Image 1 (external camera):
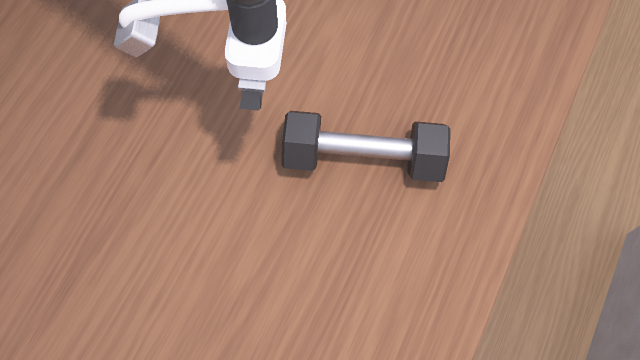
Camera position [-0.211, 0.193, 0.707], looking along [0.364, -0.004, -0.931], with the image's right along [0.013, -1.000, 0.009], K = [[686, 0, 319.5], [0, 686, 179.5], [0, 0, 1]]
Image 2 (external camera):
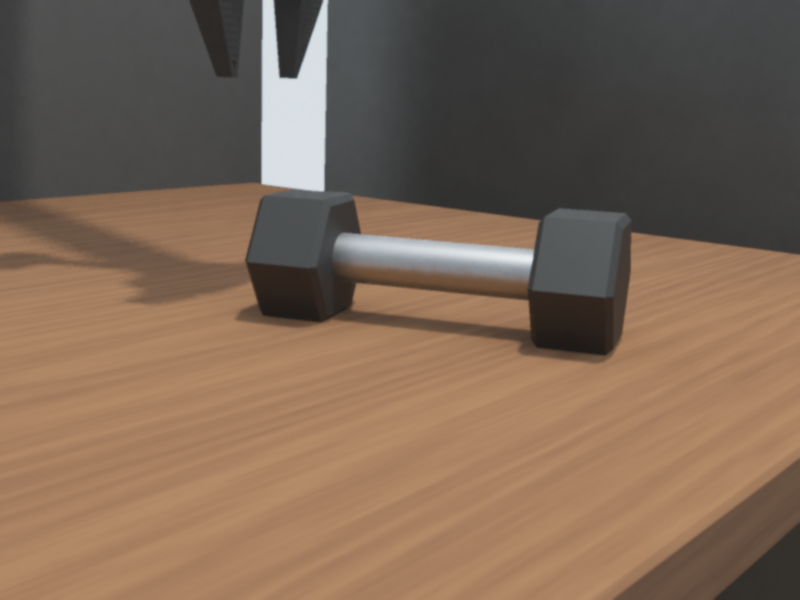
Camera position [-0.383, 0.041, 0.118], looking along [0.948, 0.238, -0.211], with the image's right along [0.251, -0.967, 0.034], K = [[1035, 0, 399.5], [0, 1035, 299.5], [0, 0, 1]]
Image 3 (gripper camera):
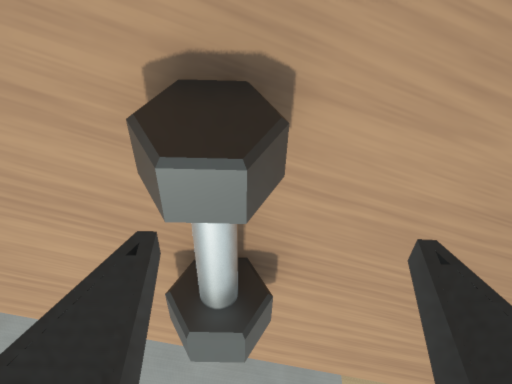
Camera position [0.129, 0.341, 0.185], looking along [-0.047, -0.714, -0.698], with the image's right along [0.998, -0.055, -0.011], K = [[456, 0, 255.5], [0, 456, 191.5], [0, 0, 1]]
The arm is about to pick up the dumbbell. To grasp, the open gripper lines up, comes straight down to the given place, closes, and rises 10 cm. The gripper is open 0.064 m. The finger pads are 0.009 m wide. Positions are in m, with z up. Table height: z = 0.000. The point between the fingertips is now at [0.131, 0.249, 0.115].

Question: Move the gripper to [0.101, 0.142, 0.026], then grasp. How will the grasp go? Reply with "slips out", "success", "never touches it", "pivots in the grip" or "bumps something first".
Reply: success

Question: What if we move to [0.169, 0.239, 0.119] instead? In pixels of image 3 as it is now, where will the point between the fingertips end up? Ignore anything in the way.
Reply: [434, 279]

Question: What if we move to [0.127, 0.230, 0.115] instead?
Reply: [271, 289]

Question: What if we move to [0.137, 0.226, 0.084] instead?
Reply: [300, 214]

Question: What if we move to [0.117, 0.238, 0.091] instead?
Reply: [237, 209]

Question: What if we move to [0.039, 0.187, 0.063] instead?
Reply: [72, 243]

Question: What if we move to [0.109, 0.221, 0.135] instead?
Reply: [207, 375]

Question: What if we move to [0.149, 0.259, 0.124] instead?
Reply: [368, 251]
